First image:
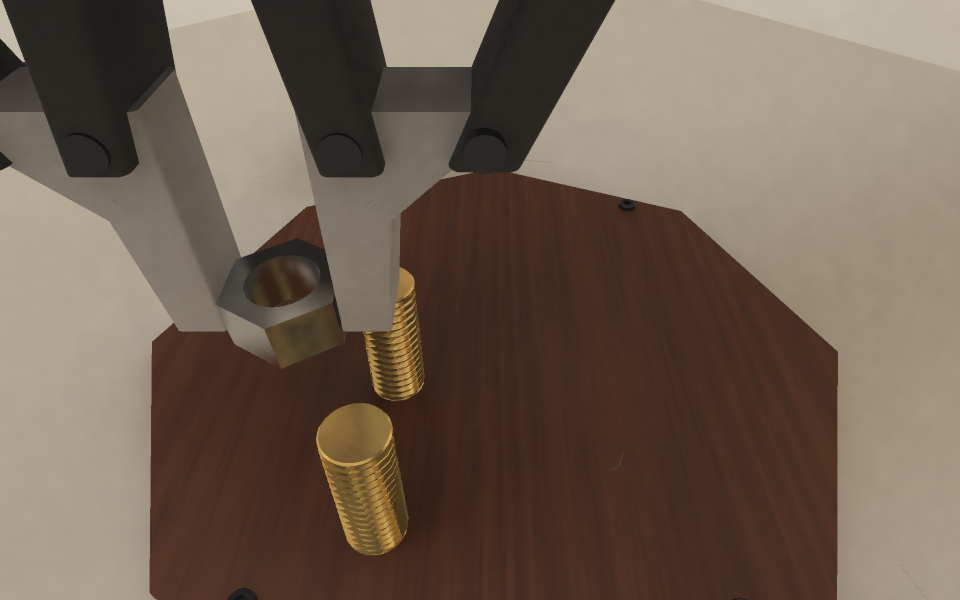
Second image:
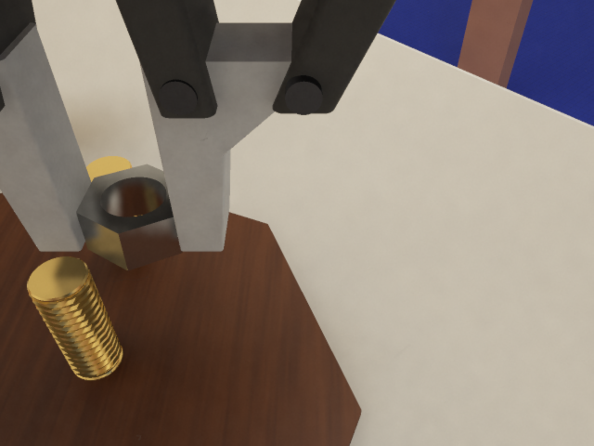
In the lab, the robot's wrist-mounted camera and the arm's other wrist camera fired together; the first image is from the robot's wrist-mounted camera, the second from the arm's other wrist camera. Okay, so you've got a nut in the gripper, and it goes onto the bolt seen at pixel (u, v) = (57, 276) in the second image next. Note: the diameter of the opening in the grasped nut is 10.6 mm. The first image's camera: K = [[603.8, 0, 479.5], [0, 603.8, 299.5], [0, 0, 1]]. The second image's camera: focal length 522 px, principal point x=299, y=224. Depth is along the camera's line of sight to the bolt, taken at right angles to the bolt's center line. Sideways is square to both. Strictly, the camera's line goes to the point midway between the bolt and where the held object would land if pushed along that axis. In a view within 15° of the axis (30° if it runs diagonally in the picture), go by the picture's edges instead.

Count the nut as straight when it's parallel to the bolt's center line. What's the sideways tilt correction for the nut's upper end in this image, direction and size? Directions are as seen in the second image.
Left, 2.9°
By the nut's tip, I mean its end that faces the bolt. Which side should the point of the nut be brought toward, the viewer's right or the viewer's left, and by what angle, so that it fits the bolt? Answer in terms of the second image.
The viewer's right, 2.9°
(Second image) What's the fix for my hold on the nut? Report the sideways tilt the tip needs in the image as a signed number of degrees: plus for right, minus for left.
2.9°
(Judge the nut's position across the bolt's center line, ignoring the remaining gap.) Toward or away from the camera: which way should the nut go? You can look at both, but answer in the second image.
Toward the camera
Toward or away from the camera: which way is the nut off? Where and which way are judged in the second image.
Away from the camera
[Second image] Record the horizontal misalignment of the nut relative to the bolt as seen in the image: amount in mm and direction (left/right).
15.1 mm right
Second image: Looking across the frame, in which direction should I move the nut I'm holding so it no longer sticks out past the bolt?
To the left.
